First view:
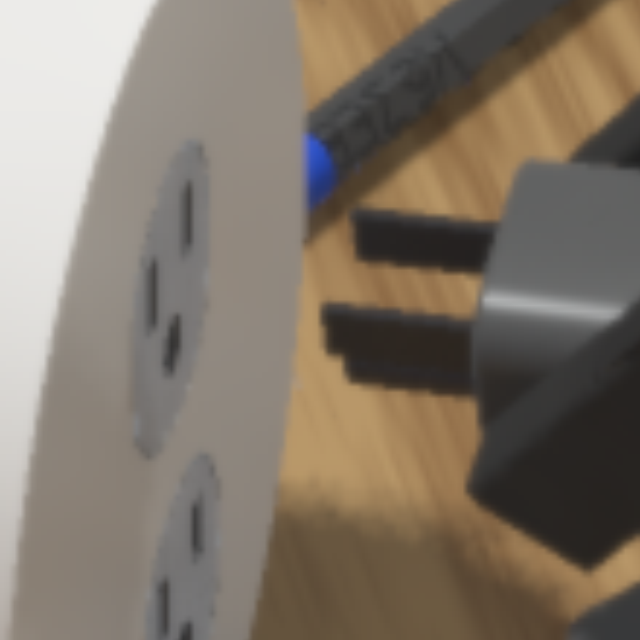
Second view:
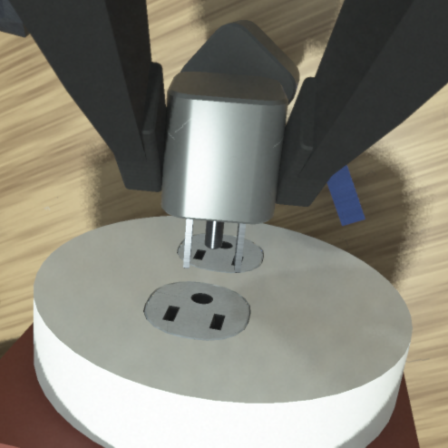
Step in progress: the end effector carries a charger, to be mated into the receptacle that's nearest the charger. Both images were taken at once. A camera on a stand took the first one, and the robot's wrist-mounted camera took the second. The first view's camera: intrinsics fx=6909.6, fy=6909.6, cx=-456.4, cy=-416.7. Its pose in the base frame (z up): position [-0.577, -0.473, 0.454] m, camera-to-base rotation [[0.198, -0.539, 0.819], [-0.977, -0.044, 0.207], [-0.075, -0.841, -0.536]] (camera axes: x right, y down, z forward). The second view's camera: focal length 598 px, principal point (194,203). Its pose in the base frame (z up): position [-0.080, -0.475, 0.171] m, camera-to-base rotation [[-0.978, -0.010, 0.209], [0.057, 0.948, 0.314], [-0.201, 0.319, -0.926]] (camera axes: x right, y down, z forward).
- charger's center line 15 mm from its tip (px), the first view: (495,335)

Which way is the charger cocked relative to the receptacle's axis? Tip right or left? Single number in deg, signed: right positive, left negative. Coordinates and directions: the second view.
1

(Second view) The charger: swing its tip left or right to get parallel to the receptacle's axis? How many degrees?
left, 1°
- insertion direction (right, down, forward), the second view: [-0.09, 0.94, 0.34]
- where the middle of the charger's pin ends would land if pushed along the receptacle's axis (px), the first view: (162,288)
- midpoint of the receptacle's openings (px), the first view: (171,299)
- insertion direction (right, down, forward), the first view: [-0.94, -0.12, 0.32]

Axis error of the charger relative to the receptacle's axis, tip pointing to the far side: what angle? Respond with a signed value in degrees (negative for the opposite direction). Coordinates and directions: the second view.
2

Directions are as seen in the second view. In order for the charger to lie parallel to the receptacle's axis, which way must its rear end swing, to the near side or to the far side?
far side
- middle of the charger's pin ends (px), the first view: (342,317)
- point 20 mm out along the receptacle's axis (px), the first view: (370,331)
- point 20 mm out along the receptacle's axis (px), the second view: (204,242)
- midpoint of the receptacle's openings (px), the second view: (198,308)

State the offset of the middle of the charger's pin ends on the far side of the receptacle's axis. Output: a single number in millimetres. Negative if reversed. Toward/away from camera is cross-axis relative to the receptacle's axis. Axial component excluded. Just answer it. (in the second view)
-4.0
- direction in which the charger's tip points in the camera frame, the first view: [-0.94, -0.08, 0.34]

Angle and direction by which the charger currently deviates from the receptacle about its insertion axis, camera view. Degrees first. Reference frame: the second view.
9° counterclockwise

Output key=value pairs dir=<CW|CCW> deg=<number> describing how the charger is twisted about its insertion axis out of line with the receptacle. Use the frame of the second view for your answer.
dir=CCW deg=9

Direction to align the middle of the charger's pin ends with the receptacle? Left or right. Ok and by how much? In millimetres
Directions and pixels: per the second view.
left, 2.4 mm
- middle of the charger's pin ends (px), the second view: (212,256)
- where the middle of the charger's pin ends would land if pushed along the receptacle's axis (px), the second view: (206,316)
